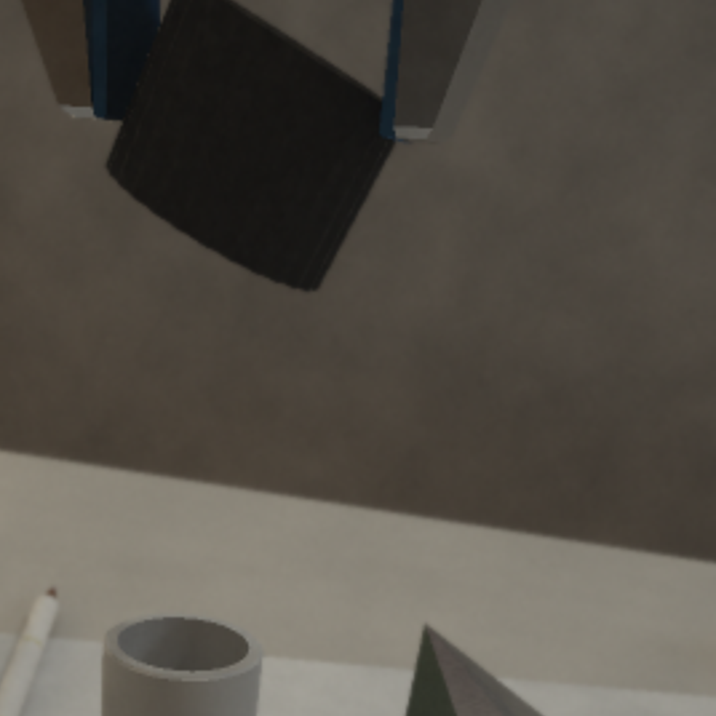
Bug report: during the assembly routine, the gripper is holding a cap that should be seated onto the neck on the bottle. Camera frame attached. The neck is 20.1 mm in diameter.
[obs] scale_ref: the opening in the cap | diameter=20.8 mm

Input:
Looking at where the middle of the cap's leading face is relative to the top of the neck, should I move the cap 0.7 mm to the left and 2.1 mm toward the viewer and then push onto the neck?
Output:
Not yet. Swing the cap's top 23° to the left and 7° away from the viewer, pivoting on its bottom. Then make that move, and push it straight on.
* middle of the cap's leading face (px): [215, 226]
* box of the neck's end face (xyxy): [106, 613, 260, 676]
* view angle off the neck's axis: 66°
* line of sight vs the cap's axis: 81°
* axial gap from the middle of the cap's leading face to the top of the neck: 46.8 mm
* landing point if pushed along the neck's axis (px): [189, 636]
